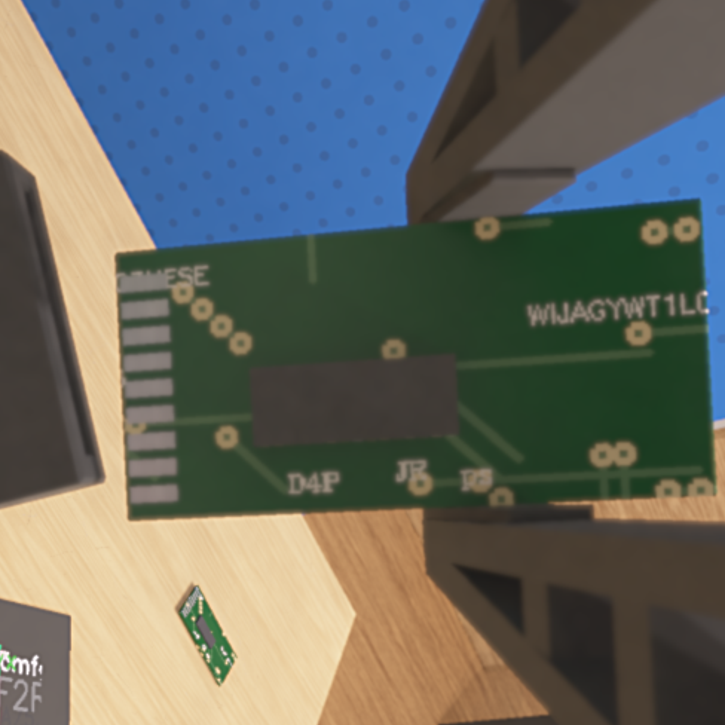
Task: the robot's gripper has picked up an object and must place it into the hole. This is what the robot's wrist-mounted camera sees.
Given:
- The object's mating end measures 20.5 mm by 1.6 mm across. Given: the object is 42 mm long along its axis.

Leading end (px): x=122, y=387
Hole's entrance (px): x=58, y=320
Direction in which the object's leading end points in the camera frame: [-0.98, 0.05, 0.19]
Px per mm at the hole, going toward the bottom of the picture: 13.2
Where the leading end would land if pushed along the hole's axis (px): x=80, y=399
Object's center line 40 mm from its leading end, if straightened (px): x=670, y=239

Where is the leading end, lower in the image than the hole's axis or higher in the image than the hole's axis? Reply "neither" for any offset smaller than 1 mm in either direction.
Lower

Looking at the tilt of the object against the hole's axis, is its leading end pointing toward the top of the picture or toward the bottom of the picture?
Up

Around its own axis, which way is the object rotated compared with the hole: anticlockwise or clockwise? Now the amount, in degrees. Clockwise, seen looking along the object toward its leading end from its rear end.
0 degrees

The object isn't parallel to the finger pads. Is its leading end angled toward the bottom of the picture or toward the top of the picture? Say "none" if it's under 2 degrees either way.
none
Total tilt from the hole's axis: 11 degrees
